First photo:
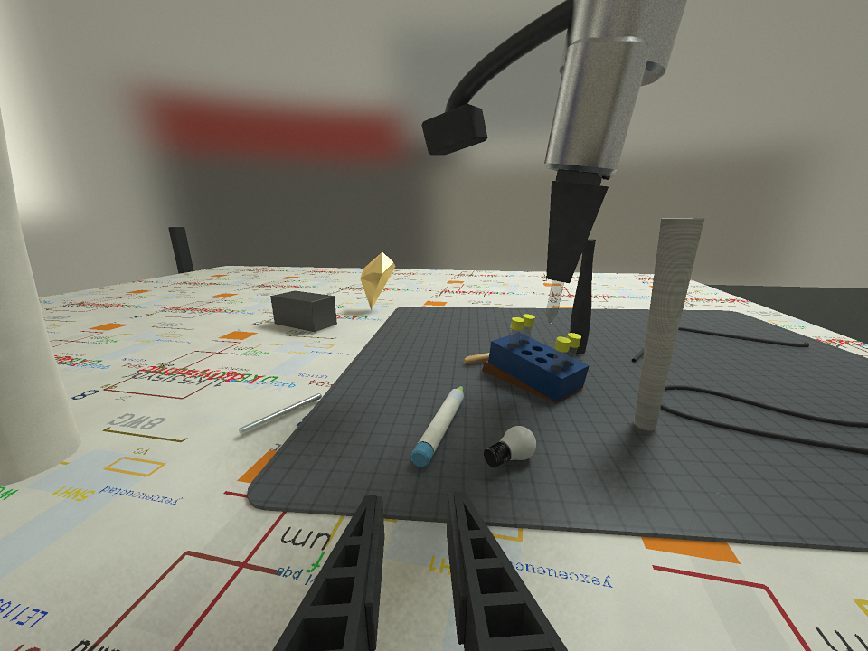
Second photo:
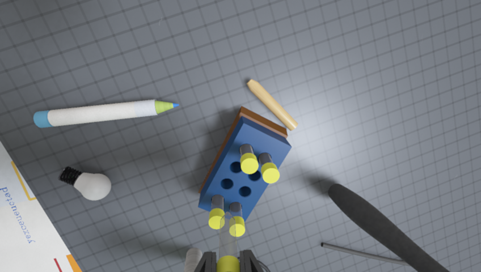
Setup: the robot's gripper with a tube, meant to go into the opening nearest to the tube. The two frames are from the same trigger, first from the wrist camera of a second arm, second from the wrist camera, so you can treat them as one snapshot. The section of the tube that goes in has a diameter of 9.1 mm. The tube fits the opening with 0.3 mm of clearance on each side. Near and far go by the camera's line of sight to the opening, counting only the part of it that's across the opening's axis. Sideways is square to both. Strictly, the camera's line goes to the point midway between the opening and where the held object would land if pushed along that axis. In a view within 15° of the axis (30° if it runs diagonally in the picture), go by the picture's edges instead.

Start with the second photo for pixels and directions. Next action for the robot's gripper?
It's lined up and straight, so push it straight in.
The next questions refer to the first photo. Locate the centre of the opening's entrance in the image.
(541, 360)
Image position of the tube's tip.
(549, 322)
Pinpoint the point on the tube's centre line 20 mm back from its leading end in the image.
(554, 299)
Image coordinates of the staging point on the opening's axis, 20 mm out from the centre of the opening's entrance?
(545, 339)
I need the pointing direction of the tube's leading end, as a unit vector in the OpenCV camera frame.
[-0.07, 0.92, 0.39]
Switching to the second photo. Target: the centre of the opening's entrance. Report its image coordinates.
(226, 184)
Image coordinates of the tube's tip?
(227, 213)
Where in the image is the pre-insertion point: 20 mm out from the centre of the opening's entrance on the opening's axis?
(227, 199)
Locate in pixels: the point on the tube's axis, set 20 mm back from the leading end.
(227, 236)
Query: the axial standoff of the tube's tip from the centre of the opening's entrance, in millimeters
35.2 mm
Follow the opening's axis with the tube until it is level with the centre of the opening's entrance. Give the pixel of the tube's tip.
(227, 184)
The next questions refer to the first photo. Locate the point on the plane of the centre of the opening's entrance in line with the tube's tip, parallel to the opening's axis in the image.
(541, 359)
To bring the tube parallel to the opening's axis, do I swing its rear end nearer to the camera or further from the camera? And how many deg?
0 degrees
